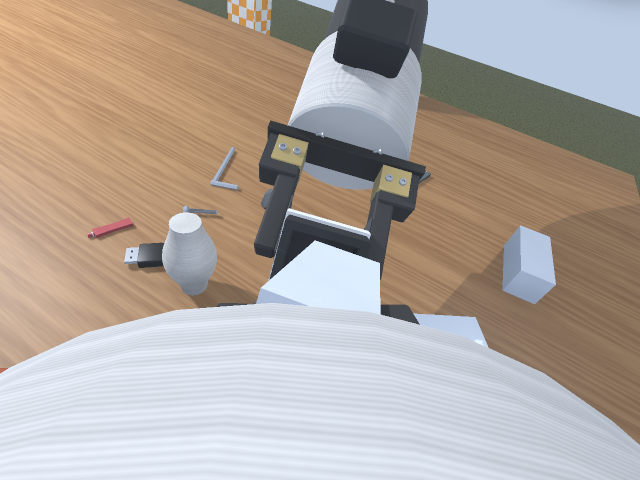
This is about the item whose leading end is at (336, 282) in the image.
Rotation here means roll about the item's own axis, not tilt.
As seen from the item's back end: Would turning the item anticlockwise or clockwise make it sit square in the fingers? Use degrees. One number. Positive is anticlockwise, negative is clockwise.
18

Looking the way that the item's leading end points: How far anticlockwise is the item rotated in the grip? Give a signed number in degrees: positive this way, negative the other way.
-18

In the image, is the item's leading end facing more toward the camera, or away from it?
Away
